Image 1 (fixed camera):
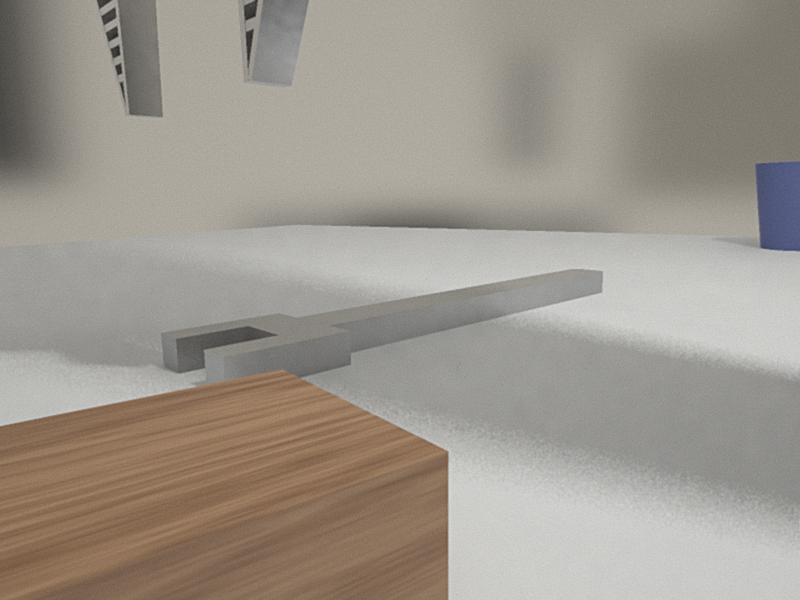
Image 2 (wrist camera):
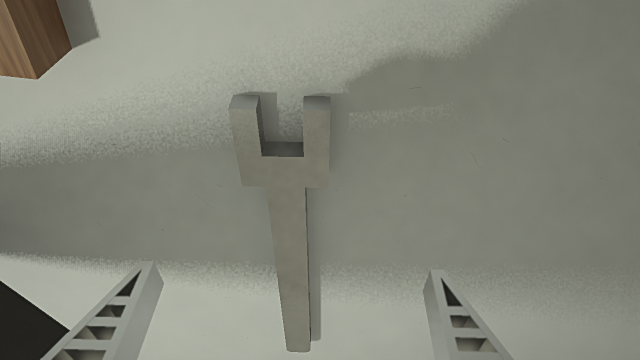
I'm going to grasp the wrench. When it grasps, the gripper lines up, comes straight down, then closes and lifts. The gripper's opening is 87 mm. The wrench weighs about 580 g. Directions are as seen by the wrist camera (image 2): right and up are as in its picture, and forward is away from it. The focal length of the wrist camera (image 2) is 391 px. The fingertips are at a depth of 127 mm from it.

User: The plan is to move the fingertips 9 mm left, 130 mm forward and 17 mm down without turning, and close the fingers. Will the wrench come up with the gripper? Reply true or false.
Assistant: true

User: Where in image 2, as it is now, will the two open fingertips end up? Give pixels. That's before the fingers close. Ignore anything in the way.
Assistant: (226, 251) and (358, 255)

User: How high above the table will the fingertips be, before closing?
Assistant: 7 mm
